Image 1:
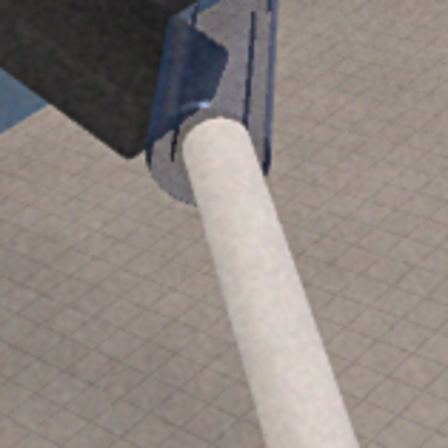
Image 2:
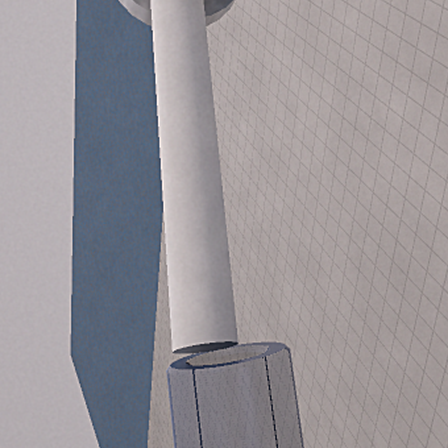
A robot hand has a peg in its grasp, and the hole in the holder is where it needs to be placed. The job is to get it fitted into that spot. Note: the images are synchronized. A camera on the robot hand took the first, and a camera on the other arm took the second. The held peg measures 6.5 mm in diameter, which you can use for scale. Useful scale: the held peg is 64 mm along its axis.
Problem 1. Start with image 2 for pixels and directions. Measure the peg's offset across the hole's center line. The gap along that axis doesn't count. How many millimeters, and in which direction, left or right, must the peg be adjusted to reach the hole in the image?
2.1 mm, right

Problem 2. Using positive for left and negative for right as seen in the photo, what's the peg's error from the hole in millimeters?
+2.1 mm

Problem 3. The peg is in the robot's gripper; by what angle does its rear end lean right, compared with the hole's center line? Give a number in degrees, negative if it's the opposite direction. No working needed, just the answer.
2

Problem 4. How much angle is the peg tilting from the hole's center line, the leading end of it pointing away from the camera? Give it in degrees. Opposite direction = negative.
-15

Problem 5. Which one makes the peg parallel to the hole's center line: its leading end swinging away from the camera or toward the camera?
away
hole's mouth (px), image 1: (207, 158)
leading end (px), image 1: (216, 146)
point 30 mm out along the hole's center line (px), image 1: (183, 367)
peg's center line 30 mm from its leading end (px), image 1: (289, 374)
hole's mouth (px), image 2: (228, 355)
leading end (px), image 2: (205, 347)
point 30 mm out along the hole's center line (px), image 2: (192, 57)
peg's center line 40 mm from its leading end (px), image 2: (177, 2)
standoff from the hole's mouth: 0.9 mm
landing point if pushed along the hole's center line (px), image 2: (206, 358)
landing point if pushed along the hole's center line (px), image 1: (216, 141)
